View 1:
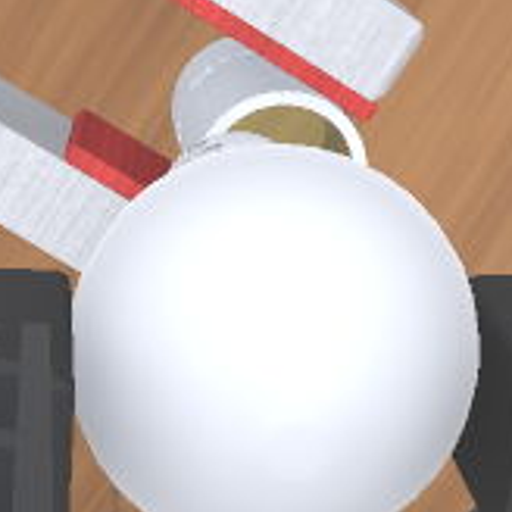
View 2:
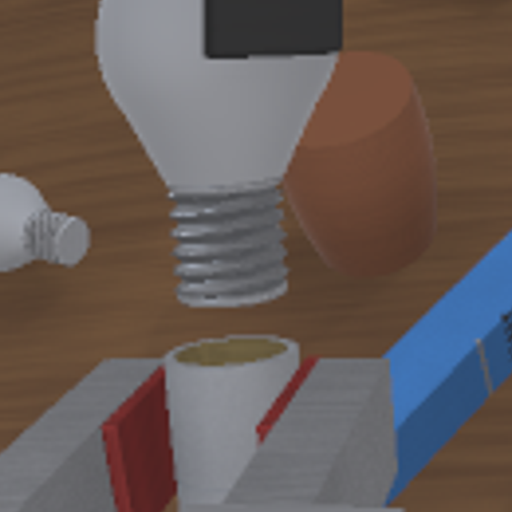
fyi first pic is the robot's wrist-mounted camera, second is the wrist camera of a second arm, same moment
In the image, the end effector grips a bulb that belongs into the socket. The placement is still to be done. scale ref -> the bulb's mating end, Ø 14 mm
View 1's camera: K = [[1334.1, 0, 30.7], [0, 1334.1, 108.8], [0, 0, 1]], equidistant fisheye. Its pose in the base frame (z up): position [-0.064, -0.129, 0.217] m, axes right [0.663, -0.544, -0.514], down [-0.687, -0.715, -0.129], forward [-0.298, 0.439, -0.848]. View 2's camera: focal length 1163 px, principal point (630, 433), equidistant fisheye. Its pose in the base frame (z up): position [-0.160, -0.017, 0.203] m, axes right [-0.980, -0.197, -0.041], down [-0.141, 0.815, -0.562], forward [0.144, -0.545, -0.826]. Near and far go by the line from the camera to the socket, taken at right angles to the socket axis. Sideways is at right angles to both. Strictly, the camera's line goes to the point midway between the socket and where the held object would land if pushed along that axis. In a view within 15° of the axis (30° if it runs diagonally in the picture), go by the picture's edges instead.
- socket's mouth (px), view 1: (280, 176)
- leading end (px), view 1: (233, 202)
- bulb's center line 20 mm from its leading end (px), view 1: (256, 288)
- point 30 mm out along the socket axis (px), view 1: (344, 308)
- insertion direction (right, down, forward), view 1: [0.01, -0.29, 0.96]
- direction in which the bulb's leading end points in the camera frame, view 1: [0.06, -0.26, 0.96]
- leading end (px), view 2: (232, 294)
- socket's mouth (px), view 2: (230, 351)
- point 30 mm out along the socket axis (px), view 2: (218, 108)
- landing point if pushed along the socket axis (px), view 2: (237, 361)
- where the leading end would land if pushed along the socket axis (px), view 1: (222, 172)

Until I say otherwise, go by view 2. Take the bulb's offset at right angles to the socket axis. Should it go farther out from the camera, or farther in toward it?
Farther out from the camera, 6 mm.

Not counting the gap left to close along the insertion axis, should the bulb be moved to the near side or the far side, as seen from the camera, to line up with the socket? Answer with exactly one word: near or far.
far

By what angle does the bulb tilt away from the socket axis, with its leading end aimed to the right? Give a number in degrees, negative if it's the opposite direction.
+1

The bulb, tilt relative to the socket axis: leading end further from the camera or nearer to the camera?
further

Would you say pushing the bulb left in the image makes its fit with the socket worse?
No
